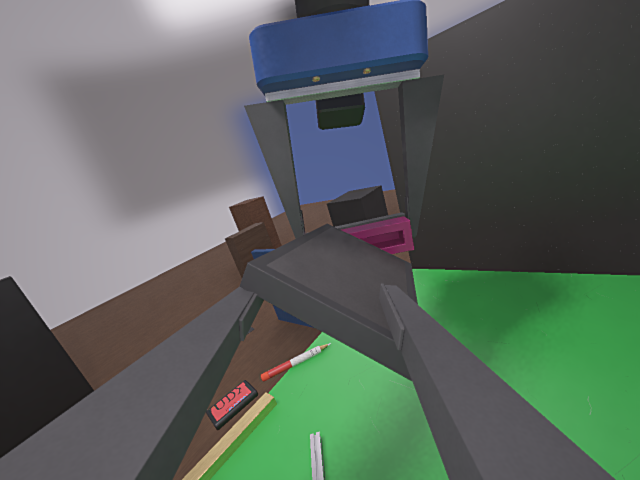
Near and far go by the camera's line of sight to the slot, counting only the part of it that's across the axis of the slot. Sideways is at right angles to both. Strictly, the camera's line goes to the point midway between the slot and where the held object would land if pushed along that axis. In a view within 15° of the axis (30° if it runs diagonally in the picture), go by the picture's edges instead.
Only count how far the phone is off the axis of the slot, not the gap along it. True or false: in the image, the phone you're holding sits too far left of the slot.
False
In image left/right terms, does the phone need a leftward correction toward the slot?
Yes
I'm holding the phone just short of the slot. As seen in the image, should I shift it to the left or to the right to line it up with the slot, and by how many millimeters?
To the left, 3.0 mm
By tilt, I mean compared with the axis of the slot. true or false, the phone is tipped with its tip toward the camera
false
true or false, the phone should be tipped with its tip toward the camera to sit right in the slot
true
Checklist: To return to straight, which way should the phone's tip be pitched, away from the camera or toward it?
The tip should be pitched 9° toward the camera.
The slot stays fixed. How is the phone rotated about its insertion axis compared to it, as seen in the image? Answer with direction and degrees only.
clockwise 35 degrees
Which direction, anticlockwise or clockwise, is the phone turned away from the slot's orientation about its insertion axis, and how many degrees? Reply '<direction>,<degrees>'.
clockwise,35
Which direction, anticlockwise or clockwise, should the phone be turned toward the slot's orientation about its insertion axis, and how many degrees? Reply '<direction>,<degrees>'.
anticlockwise,35
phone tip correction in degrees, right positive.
-11
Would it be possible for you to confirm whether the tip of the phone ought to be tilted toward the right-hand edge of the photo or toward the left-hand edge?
It ought to be tilted toward the left-hand edge.
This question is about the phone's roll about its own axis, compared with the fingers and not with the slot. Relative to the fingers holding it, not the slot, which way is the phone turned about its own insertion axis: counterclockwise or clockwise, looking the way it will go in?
Clockwise
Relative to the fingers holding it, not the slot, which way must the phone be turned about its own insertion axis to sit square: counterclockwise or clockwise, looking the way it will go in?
Counterclockwise
